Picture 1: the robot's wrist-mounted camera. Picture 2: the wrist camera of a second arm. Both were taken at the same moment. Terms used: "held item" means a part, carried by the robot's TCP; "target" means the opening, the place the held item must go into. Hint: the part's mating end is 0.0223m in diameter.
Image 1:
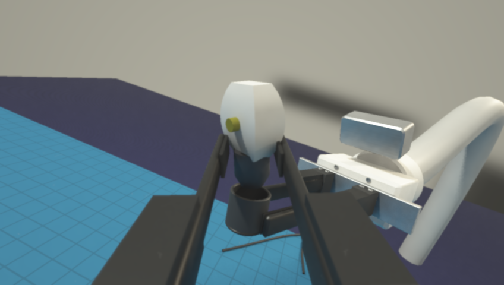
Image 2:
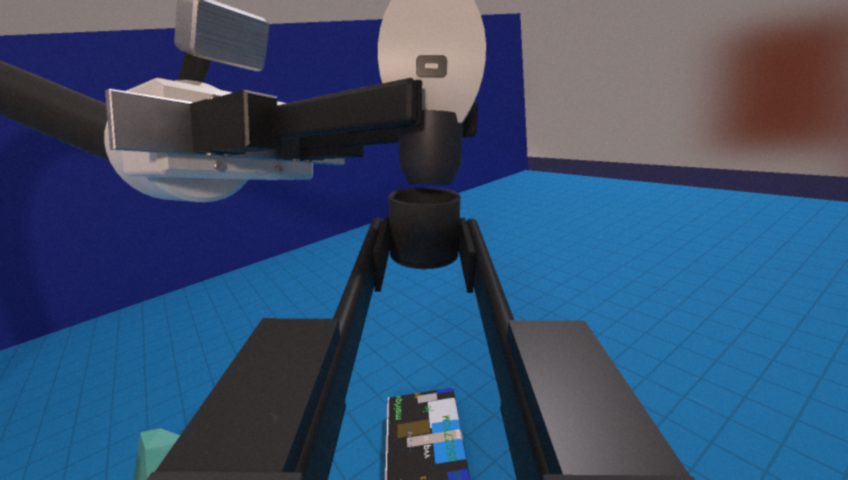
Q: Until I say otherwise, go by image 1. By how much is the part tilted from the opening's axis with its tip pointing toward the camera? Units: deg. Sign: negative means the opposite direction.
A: -9
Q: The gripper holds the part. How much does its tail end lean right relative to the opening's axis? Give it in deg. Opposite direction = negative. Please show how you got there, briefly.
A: Tip at (252, 183)
50 mm back along its center line: (251, 106)
If it were straight, that would be at (266, 105)
The difference has a component of 14.2 px left
At about 1.71 px/mm, that's 14.2 / 1.71 = 8.3 mm
Its tail end leans asin(8.3 / 50) = 10° that way, so its tip points right
=> -10
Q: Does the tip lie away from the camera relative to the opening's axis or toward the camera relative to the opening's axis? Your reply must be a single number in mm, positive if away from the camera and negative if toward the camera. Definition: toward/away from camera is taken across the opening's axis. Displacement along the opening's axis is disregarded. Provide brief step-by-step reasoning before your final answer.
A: Image 1: tip at (252, 183), opening at (250, 190)
Image 2: tip at (429, 184), opening at (424, 195)
Let g be the gap along the axis, d the offset away from image 1's camera, and s the offset to the right in image 1
s ≈ -0.1 mm
In image 1 it looks 5.0 mm out along the axis: 0.91 g + 0.41 d = 5.0
In image 2 it looks 1.9 mm across the axis (right is positive): 0.73 d - 0.68 s = 1.9
Solving: g = 4.4 mm, d = 2.5 mm
=> 2.5
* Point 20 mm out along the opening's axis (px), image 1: (256, 161)
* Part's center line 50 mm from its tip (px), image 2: (432, 36)
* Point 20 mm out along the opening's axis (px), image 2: (425, 138)
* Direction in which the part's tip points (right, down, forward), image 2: [-0.01, 0.99, 0.12]
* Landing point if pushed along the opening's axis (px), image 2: (429, 196)
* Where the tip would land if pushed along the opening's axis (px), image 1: (251, 189)
